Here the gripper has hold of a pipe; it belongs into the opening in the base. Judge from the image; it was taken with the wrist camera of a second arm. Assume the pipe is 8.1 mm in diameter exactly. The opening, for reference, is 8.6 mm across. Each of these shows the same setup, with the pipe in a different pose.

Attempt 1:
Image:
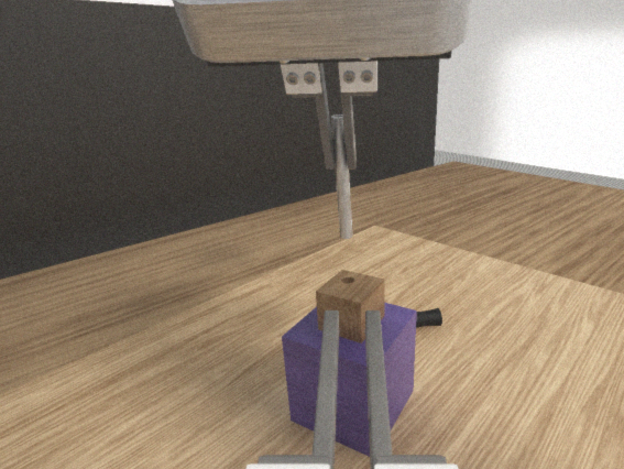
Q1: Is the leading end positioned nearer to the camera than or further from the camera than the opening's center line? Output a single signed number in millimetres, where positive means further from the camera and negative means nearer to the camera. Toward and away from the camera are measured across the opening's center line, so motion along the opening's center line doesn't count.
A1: 3.5
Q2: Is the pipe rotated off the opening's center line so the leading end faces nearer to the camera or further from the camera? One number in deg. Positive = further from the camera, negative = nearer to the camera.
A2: 6
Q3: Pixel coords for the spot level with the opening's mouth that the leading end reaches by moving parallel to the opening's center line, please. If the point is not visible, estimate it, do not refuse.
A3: [347, 277]

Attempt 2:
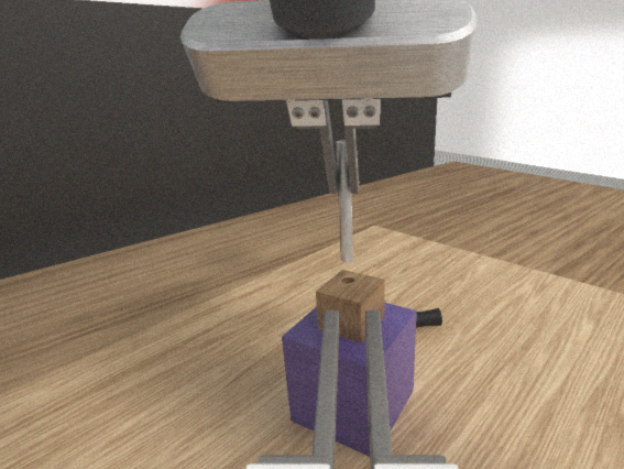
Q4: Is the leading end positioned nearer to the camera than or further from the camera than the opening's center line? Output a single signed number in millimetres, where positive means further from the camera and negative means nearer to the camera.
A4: 0.0
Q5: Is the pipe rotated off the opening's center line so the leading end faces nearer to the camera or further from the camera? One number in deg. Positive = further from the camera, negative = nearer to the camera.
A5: 0
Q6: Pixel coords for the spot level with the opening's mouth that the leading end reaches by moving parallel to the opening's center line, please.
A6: [347, 279]

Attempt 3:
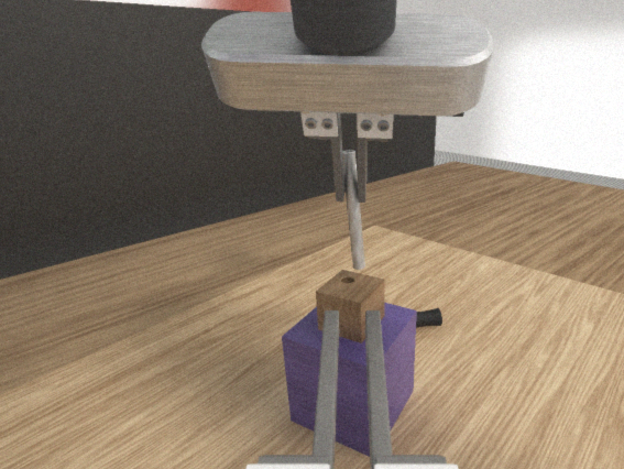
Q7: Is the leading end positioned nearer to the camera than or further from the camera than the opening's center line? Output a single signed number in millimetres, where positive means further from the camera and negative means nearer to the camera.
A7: 1.1
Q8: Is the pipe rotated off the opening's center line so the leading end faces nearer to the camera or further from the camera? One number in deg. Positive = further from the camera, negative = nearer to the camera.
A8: 0
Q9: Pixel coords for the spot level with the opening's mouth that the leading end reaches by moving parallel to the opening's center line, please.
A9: [359, 278]

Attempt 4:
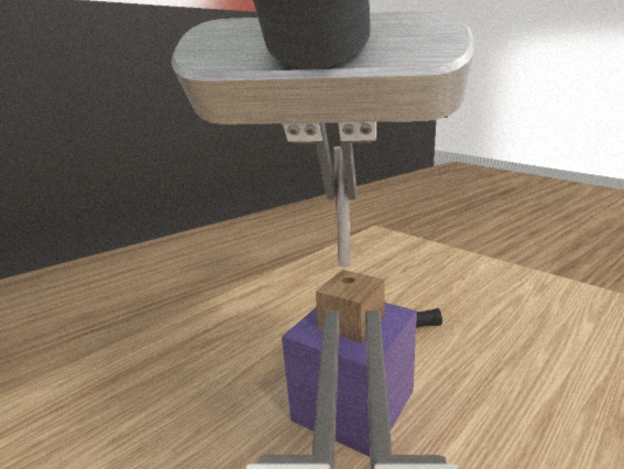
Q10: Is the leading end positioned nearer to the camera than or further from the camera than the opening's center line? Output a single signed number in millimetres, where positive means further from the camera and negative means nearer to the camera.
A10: 0.1
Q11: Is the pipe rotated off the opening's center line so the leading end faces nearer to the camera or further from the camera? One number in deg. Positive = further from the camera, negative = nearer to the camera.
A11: 0
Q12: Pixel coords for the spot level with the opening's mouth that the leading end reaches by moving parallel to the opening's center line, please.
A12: [345, 279]

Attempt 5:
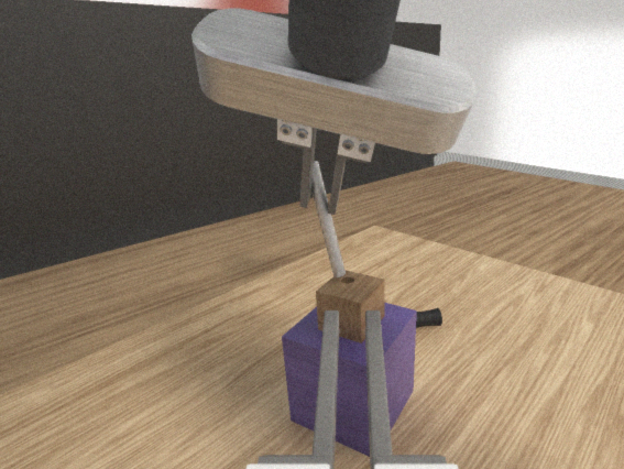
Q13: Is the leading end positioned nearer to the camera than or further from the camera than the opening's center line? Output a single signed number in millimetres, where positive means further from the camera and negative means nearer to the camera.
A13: 0.8
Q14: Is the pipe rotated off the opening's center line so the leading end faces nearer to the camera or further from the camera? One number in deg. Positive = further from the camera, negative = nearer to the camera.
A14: -2
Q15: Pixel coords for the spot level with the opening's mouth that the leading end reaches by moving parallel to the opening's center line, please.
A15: [339, 279]

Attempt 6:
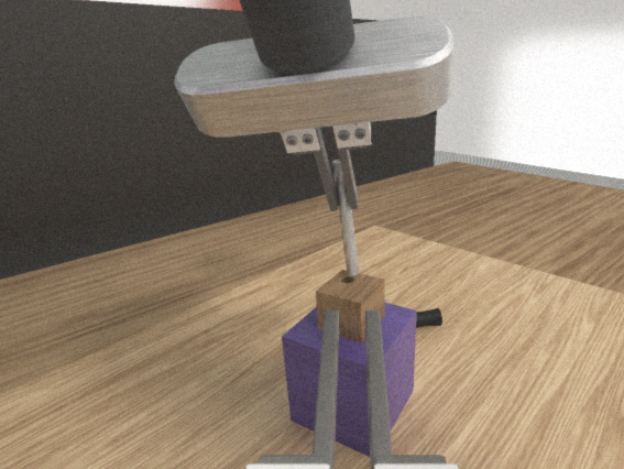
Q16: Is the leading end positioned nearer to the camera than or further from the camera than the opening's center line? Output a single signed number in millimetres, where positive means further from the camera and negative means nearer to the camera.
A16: 3.1
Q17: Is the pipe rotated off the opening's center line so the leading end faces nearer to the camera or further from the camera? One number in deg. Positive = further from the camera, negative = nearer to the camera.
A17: 0
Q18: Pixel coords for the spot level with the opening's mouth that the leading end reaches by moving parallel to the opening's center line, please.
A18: [353, 277]

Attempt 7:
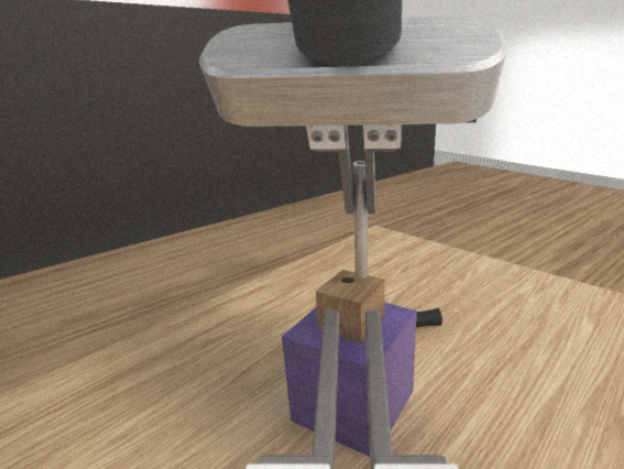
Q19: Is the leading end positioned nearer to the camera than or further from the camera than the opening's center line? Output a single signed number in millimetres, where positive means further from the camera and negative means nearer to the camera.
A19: -3.6
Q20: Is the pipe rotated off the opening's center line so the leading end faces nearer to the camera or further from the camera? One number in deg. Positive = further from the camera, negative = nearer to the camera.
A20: 7
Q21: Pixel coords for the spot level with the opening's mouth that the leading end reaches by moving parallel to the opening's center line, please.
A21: [361, 282]

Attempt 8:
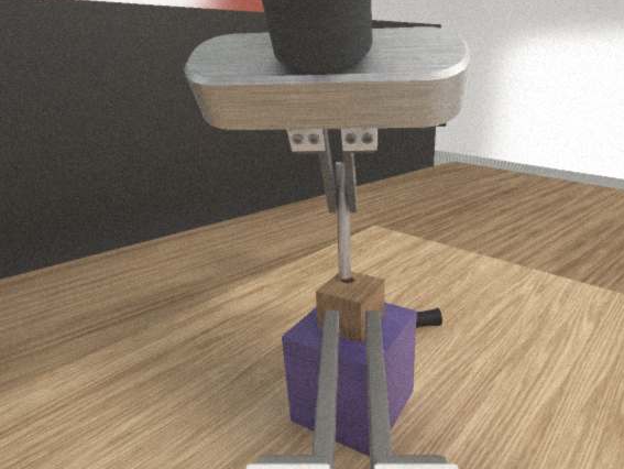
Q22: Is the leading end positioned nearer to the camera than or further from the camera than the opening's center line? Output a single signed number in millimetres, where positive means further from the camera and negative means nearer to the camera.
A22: 1.2
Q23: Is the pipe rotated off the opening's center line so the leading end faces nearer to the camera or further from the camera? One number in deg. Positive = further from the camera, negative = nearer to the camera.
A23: 0
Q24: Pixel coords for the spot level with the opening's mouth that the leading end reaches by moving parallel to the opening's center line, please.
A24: [345, 278]
